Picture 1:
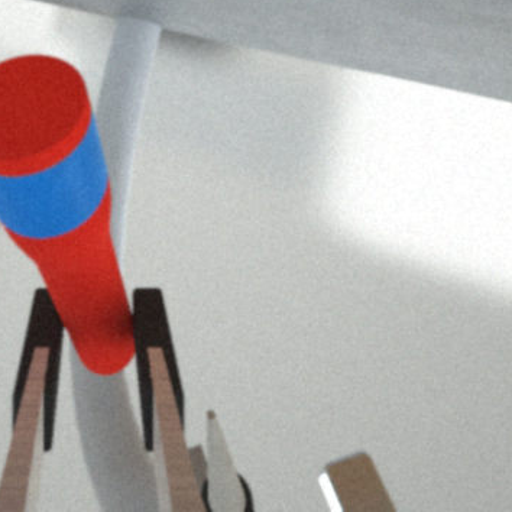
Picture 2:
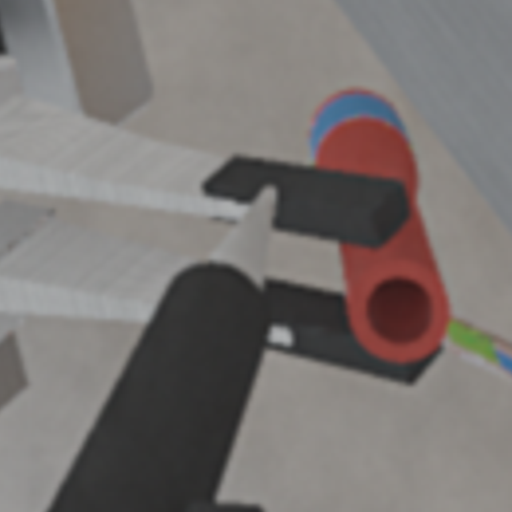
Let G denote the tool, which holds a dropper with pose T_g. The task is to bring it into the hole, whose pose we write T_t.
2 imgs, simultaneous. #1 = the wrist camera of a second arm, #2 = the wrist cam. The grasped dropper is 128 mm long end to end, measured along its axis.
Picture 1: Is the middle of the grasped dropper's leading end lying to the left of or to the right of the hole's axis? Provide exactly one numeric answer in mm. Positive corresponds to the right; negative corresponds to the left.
20.8
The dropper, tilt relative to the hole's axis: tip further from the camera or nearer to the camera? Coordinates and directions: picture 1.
Further
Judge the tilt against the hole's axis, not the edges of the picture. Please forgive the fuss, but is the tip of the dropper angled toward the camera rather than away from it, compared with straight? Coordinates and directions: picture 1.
No
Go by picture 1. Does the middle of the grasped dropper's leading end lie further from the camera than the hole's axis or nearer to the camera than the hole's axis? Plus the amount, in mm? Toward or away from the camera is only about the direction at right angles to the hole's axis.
Nearer, 20.2 mm
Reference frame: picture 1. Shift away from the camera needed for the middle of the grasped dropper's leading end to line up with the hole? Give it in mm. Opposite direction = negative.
20.2
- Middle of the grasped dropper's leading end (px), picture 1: (210, 414)
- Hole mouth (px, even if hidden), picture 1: (106, 339)
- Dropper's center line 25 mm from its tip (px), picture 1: (219, 460)
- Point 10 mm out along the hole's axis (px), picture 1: (111, 353)
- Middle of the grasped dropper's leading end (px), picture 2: (269, 193)
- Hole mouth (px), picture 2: (399, 310)
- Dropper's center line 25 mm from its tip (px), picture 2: (245, 249)
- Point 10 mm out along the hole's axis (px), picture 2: (406, 337)
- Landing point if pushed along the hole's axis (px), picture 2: (269, 181)
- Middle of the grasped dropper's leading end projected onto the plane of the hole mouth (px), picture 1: (210, 406)
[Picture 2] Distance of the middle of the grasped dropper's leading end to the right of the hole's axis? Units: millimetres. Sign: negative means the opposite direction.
-17.7
